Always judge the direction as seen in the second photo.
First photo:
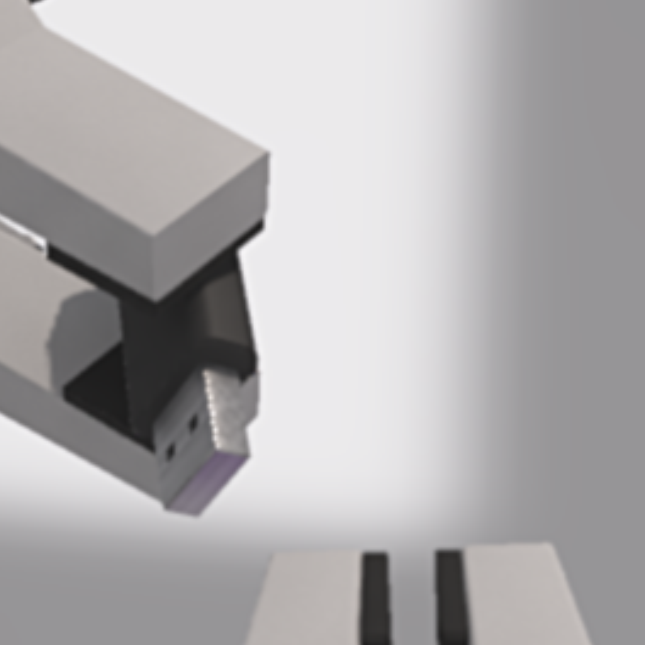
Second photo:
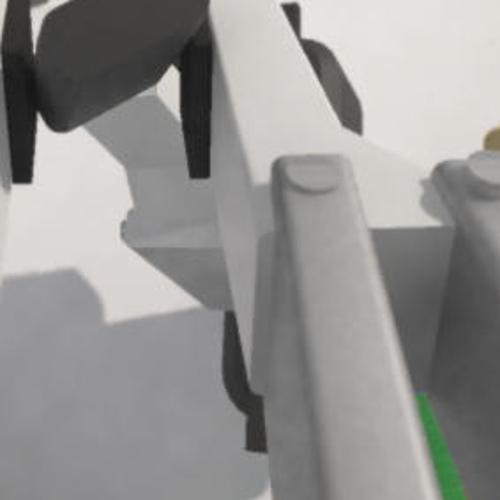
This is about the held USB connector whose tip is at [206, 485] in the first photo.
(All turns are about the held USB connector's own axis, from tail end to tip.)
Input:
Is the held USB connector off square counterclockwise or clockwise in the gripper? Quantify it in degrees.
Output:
28° counterclockwise
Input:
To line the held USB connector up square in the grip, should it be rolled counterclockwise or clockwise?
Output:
Clockwise
